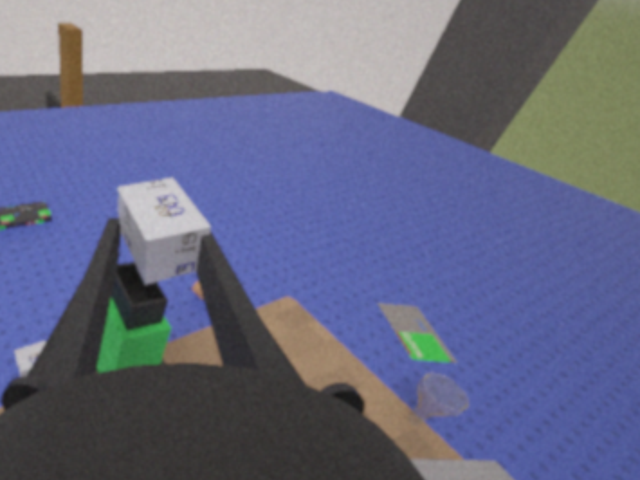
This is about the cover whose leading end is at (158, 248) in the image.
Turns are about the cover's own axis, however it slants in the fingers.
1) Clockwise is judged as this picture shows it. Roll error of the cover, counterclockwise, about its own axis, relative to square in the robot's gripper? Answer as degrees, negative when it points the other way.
+20.4
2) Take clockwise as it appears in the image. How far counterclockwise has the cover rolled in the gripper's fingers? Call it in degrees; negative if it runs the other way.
+20.4
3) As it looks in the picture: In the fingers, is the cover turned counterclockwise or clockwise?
counterclockwise
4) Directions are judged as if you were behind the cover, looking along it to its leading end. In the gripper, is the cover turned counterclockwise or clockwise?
counterclockwise
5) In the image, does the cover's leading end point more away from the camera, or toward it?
away
